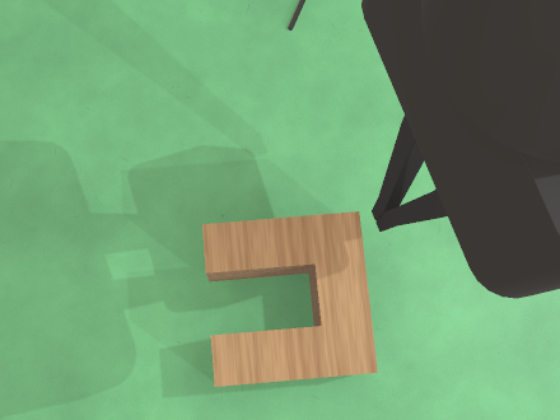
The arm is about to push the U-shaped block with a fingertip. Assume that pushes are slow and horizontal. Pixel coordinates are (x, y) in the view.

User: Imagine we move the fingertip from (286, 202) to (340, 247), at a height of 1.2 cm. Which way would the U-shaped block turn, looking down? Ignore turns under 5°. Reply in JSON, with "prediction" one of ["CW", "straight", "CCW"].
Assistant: {"prediction": "CW"}
